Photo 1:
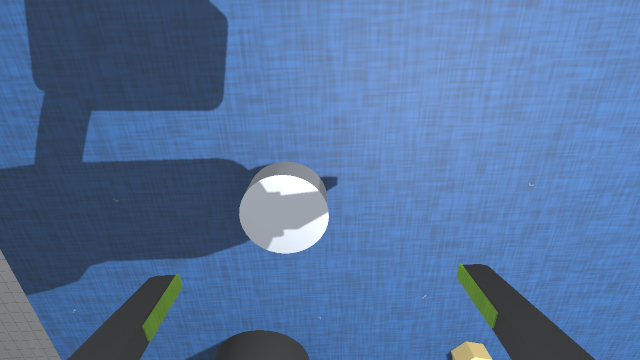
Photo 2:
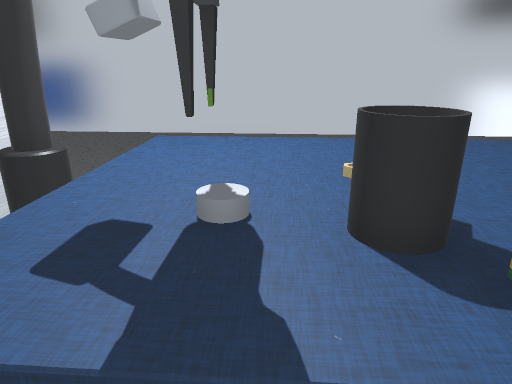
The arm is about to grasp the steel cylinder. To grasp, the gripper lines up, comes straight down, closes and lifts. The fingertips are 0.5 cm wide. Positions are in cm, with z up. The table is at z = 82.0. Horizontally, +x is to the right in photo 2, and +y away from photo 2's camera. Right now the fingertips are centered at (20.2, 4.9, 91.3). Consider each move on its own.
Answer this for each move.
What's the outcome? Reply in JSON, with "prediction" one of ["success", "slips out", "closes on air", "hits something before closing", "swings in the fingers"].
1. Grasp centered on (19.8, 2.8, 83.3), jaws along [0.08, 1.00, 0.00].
{"prediction": "slips out"}
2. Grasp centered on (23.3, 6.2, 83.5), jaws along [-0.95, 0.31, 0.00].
{"prediction": "closes on air"}
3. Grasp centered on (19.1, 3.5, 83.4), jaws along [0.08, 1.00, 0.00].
{"prediction": "closes on air"}
